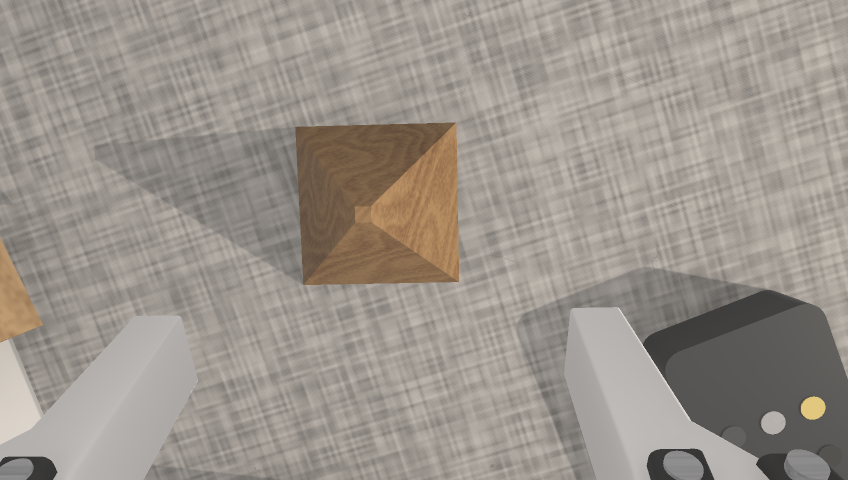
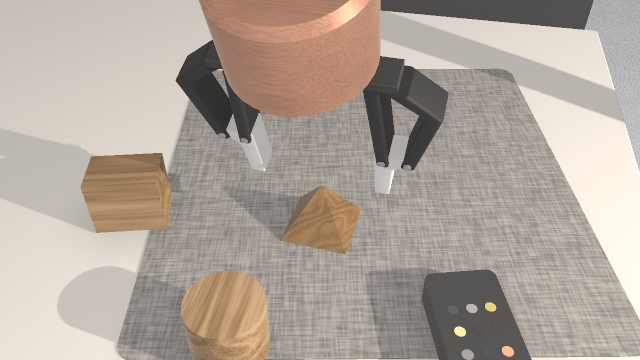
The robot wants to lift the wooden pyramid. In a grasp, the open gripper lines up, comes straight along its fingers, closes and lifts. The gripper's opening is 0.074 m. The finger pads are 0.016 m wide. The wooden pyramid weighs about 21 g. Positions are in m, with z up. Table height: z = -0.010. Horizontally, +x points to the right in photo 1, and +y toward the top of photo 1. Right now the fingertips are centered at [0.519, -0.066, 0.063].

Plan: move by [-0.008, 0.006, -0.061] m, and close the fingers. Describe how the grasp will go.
It slips out of the fingers as they lift.

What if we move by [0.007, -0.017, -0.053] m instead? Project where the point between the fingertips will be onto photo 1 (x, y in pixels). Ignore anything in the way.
[419, 348]

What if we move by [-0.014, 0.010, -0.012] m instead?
[319, 282]
